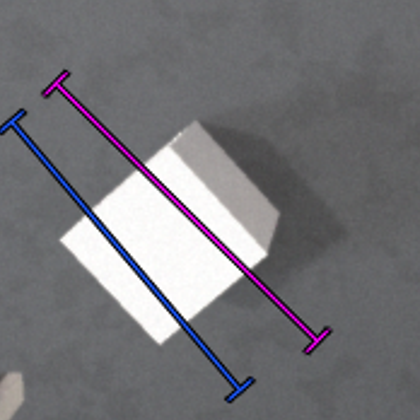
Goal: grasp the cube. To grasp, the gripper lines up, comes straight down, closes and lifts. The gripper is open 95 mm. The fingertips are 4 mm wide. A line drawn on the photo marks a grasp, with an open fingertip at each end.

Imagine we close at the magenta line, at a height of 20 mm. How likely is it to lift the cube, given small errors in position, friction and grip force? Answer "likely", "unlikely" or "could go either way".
likely
